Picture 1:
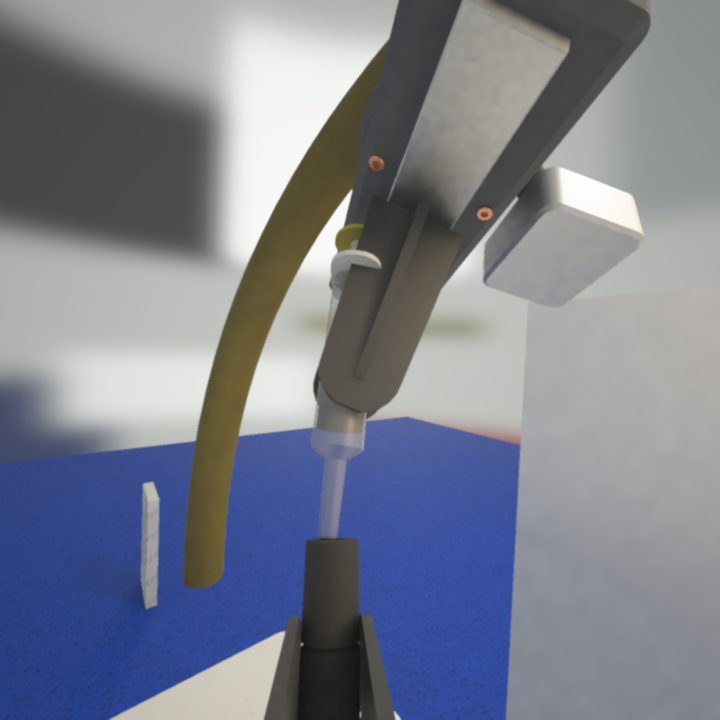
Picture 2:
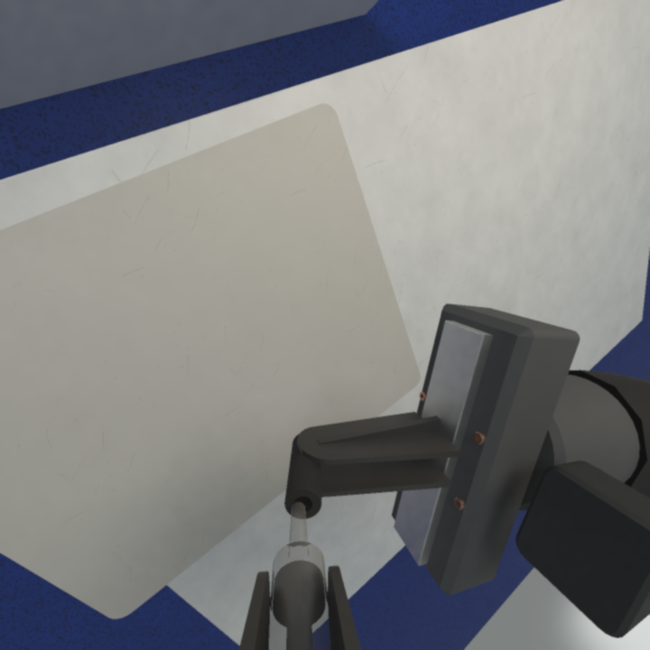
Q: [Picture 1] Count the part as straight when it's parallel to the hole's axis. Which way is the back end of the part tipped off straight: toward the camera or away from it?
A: The back end is tipped toward the camera.

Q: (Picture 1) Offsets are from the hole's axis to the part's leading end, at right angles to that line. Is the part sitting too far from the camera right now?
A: Yes

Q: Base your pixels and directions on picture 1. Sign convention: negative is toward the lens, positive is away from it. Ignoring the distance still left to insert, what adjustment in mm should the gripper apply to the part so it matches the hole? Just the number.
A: -1.5

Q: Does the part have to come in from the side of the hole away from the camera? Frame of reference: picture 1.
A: Yes

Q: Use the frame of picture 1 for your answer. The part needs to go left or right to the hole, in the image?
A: Right

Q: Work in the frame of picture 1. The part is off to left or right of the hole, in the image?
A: Left

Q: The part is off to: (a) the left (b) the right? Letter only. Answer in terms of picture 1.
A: a

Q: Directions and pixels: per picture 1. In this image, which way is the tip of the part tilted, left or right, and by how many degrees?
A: Left, 5 degrees
